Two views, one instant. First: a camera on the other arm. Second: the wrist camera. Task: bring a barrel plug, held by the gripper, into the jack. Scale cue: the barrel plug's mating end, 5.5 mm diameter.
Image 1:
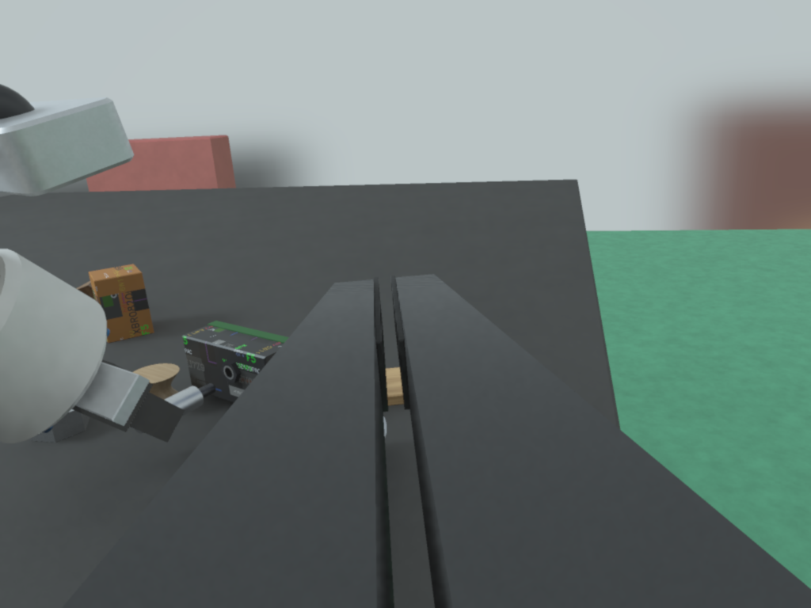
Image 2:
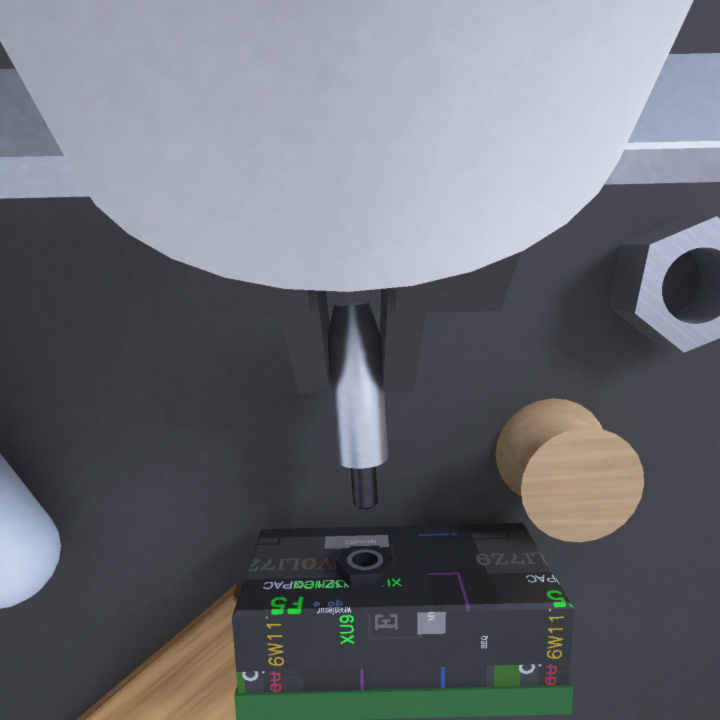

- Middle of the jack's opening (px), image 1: [228, 372]
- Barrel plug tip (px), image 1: [213, 387]
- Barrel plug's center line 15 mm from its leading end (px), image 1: [189, 399]
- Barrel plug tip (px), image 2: [365, 505]
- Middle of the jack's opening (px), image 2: [365, 559]
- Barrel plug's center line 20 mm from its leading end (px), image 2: [359, 418]
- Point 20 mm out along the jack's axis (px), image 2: [362, 472]
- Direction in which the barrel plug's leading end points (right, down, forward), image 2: [0.07, 0.98, 0.21]
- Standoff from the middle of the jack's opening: 10.6 mm
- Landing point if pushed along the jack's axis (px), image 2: [366, 549]
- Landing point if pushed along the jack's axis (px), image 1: [229, 379]
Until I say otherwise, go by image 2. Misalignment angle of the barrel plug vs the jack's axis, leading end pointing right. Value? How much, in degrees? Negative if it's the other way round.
3
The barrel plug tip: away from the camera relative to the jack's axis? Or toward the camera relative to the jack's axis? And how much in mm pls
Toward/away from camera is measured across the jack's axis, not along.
4.1 mm away
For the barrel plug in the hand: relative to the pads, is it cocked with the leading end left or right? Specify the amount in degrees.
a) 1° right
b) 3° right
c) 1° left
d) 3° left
b
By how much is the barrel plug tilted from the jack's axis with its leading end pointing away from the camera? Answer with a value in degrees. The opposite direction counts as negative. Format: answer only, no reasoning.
0
